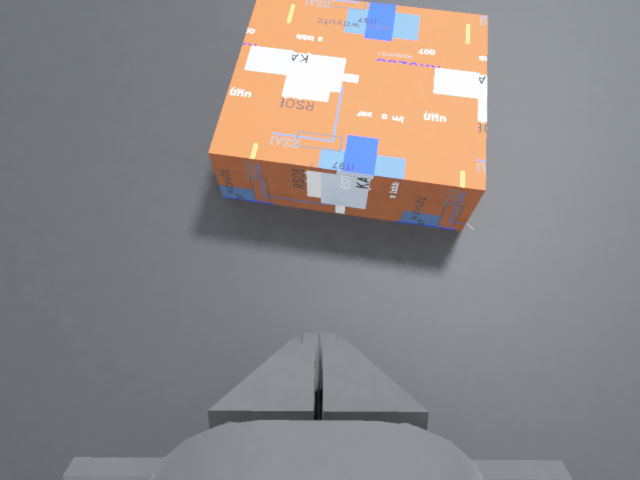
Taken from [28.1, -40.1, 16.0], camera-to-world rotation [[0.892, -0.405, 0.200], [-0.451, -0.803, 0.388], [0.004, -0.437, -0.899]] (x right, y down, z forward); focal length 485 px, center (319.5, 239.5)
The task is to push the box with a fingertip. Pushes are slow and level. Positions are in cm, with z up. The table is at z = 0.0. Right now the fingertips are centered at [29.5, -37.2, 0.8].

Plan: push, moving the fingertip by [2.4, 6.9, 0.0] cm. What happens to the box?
It slides, and turns clockwise by about 15° (seen from above).

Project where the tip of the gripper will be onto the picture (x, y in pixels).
[292, 166]

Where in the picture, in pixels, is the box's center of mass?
[356, 105]
